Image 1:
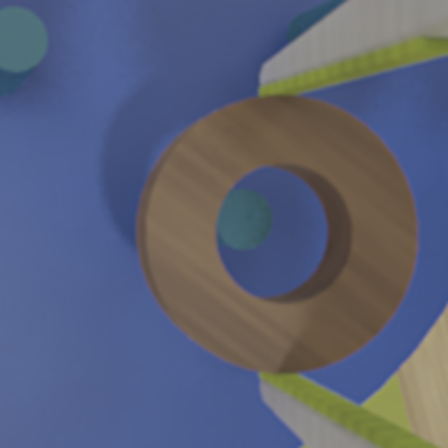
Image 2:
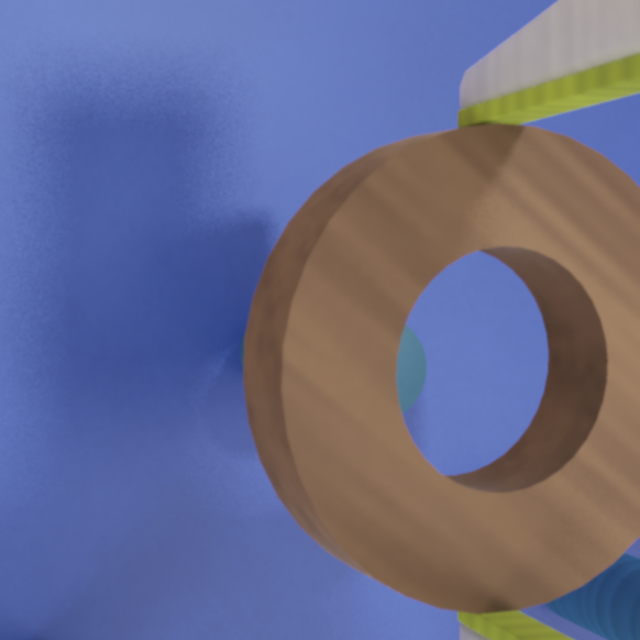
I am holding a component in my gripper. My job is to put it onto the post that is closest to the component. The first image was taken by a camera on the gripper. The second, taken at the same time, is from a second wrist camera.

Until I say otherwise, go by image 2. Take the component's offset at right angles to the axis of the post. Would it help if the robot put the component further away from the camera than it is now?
No
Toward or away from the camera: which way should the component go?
Toward the camera
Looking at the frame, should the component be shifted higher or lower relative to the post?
Lower
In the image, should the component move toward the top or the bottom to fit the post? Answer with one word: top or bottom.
bottom
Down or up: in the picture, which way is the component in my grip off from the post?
up
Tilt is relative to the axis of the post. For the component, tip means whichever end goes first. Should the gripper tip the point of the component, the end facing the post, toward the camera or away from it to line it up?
Away from it
